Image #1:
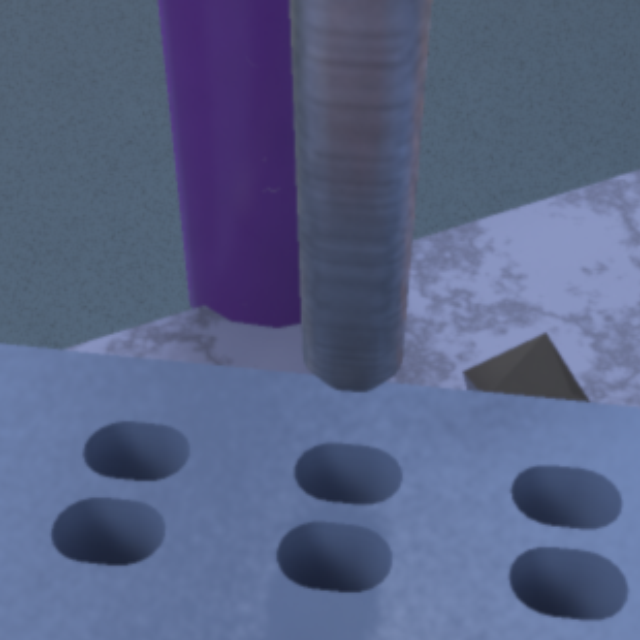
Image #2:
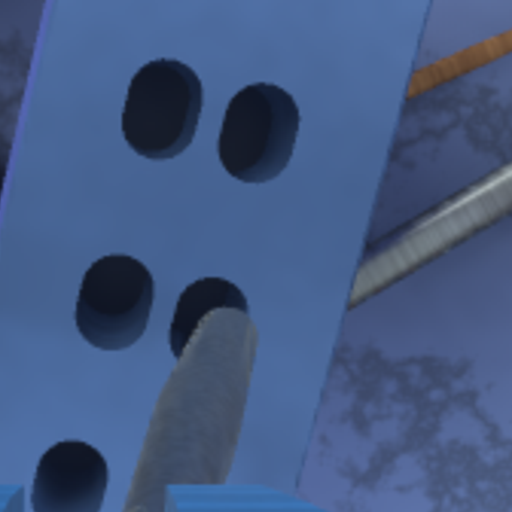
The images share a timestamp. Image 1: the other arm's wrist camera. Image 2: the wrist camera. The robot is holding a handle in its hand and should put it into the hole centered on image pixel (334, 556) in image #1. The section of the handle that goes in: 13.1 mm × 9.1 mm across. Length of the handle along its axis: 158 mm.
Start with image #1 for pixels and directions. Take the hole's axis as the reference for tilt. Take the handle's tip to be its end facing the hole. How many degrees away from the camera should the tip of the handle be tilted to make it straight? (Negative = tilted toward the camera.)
-8°

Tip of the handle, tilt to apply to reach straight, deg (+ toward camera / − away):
8°

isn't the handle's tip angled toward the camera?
no

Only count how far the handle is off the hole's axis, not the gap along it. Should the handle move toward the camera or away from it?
toward

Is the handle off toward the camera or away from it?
away

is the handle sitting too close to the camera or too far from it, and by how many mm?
too far from the camera, 16.5 mm

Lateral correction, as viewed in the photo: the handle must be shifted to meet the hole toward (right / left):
Left

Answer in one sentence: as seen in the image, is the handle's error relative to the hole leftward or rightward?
Its error is rightward.

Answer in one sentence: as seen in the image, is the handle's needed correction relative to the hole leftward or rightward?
Its needed correction is leftward.
